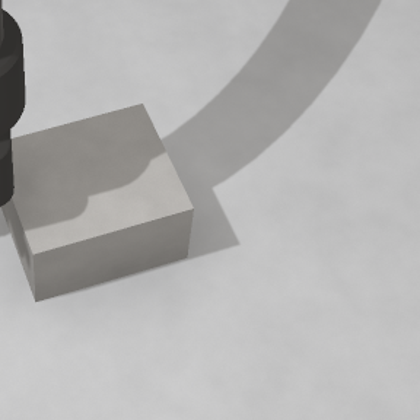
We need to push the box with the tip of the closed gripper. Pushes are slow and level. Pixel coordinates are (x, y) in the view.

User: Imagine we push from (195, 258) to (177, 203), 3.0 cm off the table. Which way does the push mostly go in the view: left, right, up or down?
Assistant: up

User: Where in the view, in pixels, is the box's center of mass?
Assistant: (90, 201)

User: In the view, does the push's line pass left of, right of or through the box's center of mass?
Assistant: Right of it

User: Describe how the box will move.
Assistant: It slides, and turns counterclockwise by about 25° (seen from above).
